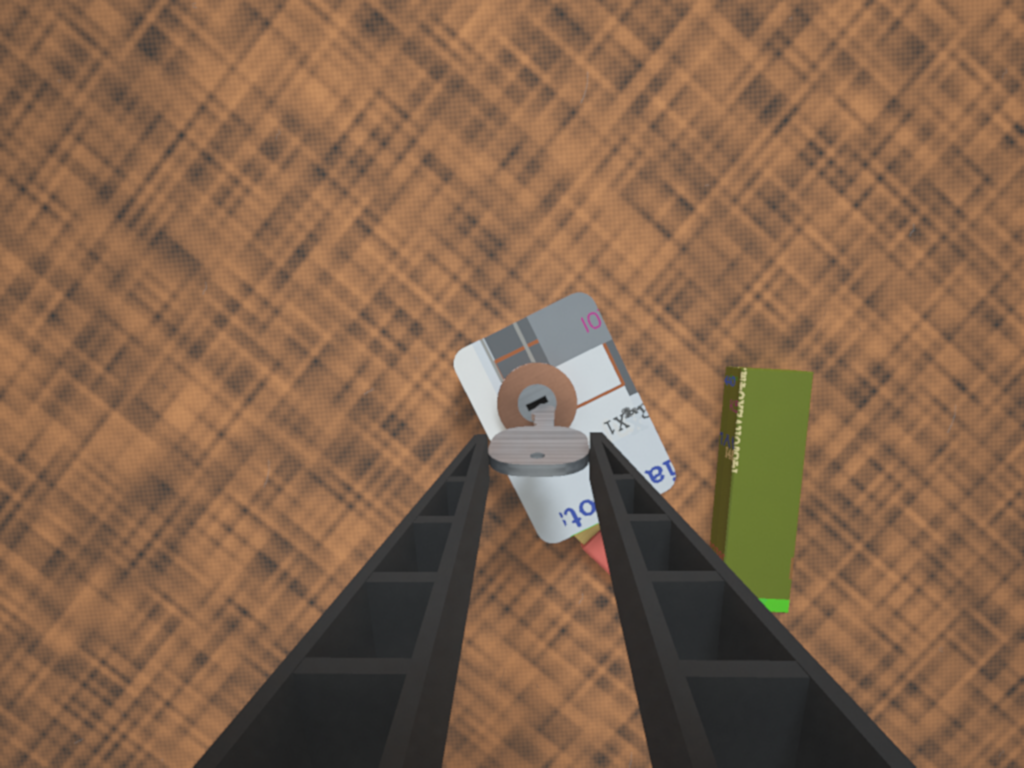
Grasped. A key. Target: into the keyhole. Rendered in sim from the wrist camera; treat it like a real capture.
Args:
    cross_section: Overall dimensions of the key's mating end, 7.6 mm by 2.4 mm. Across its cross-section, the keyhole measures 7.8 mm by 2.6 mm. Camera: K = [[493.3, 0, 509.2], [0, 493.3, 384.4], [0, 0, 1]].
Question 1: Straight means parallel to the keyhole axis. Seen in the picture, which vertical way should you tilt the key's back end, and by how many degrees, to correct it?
Up, 11°
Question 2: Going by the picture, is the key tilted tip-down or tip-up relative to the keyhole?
tip-up
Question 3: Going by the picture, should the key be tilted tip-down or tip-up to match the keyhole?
tip-down
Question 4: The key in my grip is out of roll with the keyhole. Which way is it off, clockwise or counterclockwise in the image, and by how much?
Clockwise, by 24°.
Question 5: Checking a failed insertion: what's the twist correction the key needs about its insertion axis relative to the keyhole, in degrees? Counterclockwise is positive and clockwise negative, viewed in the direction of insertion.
24°
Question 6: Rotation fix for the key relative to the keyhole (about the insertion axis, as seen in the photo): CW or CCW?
CCW
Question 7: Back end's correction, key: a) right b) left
a
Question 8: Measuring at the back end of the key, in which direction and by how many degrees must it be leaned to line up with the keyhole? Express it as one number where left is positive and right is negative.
-6°
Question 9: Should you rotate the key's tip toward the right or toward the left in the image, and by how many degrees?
Toward the left, 6°
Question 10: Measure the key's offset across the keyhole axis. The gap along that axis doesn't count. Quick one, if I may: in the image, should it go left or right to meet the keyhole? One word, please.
left
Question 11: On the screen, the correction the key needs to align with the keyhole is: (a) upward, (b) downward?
(a) upward
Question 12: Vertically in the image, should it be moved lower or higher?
Higher
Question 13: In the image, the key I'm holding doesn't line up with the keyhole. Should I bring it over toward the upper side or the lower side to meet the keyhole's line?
upper
